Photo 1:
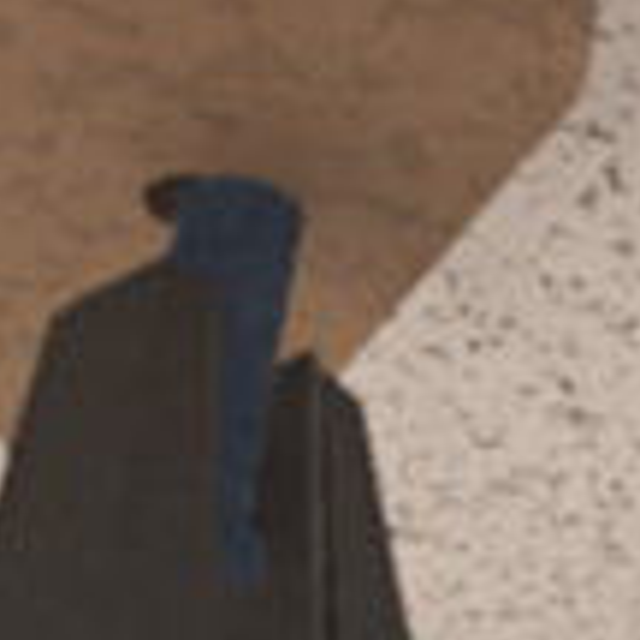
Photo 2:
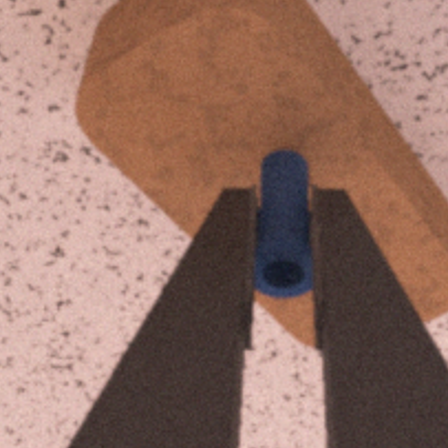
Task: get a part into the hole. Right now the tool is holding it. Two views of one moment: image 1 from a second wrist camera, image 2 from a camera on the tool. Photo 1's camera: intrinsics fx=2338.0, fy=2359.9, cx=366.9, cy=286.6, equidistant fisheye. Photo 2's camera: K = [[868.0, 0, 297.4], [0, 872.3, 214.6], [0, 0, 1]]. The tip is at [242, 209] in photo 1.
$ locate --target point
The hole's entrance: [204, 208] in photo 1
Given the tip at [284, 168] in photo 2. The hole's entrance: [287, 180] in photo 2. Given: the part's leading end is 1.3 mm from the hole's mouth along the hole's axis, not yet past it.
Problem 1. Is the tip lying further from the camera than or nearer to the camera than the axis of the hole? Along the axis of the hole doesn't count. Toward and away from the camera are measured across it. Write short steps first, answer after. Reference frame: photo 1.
Photo 1: tip at [242, 209], hole at [204, 208]
Photo 2: tip at [284, 168], hole at [287, 180]
Let g be the gap along the axis, d the offset away from photo 1's camera, and s the offset to the right in photo 1
s ≈ 2.4 mm
In photo 1 it looks -0.5 mm out along the axis: 0.88 g + 0.48 d = -0.5
In photo 2 it looks -0.5 mm across the axis (right is positive): 0.68 d + 0.73 s = -0.5
Solving: g = 1.2 mm, d = -3.3 mm
=> nearer

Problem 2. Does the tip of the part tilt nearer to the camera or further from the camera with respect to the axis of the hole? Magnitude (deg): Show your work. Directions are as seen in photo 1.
Tip at [242, 209]
10 mm back along its center line: [212, 349]
If it were straight, that would be at [212, 349]
The difference has a component of 0.0 px nearer to the camera
At about 6.98 px/mm, that's 0.0 / 6.98 = 0.0 mm
Its rear end leans asin(0.0 / 10) = 0° that way
=> 0°

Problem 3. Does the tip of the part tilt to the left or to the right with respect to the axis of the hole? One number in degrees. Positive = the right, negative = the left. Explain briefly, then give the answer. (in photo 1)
Tip at [242, 209]
10 mm back along its center line: [212, 349]
If it were straight, that would be at [212, 349]
The difference has a component of 0.0 px to the left
At about 16.23 px/mm, that's 0.0 / 16.23 = 0.0 mm
Its rear end leans asin(0.0 / 10) = 0° that way
=> 0

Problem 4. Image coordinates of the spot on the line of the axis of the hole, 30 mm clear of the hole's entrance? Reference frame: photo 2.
[287, 316]

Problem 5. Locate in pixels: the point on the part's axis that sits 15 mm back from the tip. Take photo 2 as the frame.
[283, 231]

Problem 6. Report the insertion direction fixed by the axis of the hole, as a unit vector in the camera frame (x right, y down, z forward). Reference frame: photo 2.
[-0.01, -0.70, 0.71]

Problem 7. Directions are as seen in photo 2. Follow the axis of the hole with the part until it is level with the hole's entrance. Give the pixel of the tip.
[284, 163]

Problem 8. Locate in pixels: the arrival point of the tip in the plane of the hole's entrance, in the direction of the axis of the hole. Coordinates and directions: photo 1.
[246, 191]

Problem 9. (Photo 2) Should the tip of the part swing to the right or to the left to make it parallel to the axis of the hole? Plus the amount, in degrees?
0°
